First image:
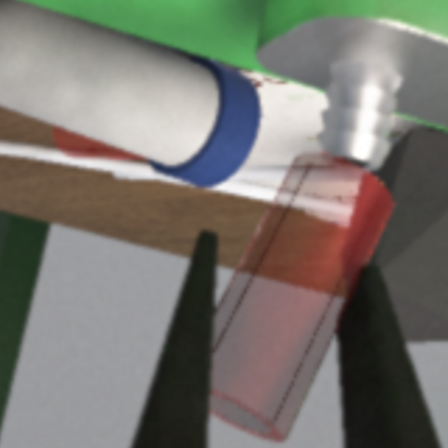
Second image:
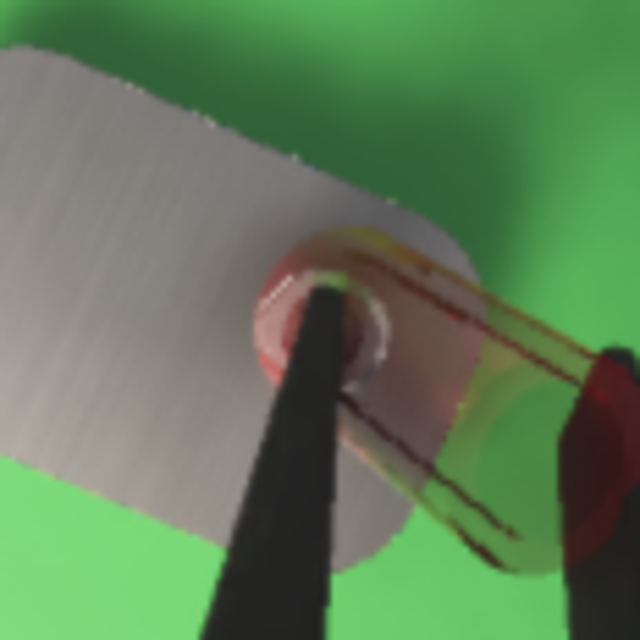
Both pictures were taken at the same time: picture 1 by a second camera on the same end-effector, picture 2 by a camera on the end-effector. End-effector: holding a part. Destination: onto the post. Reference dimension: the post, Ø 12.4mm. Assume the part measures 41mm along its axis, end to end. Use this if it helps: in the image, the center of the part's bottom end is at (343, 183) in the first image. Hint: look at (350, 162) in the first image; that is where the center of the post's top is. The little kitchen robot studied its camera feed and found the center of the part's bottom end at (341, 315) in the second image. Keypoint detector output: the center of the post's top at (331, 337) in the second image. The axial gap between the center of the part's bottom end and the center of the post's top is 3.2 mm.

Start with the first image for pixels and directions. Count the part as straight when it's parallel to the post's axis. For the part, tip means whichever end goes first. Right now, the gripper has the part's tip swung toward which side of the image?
Right
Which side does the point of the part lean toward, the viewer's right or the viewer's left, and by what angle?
The viewer's right, 15°
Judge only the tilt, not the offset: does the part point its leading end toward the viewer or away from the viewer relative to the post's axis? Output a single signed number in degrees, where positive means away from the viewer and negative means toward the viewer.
14
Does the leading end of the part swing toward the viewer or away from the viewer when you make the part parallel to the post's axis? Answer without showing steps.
Toward
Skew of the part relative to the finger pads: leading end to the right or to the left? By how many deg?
Right, 18°
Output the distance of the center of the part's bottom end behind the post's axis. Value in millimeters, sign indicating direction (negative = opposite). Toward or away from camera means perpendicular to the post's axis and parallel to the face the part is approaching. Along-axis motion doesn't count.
2.3
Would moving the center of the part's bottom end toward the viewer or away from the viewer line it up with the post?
Toward
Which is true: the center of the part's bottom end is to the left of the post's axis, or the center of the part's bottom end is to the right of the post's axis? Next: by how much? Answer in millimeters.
Left, 0.6 mm
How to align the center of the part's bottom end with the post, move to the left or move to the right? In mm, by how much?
Right, 0.6 mm
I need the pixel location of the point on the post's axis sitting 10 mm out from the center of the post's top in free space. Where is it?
(341, 222)
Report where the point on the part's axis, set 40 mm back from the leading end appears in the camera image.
(233, 407)
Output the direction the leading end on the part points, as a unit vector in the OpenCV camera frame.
[0.43, -0.77, 0.47]
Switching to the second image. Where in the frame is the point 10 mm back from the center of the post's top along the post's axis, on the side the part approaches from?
(344, 345)
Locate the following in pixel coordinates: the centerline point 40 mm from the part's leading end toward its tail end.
(547, 458)
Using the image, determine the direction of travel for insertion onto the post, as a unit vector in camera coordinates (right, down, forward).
[-0.19, 0.10, 0.98]
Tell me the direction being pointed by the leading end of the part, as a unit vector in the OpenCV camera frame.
[-0.45, -0.13, 0.88]
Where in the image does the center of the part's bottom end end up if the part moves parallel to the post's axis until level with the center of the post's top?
(336, 313)
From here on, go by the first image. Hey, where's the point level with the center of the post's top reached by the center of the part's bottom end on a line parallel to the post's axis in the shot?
(346, 164)
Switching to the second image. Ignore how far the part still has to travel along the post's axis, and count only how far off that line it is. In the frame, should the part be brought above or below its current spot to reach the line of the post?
Below
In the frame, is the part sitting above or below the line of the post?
Above
